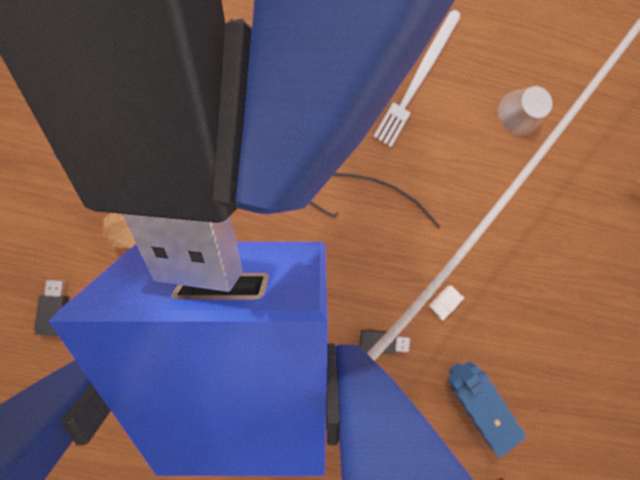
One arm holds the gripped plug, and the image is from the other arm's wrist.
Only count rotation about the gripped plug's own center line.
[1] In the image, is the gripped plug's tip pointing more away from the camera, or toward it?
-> Away

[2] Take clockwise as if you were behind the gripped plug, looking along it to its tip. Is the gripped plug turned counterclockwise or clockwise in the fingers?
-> Counterclockwise
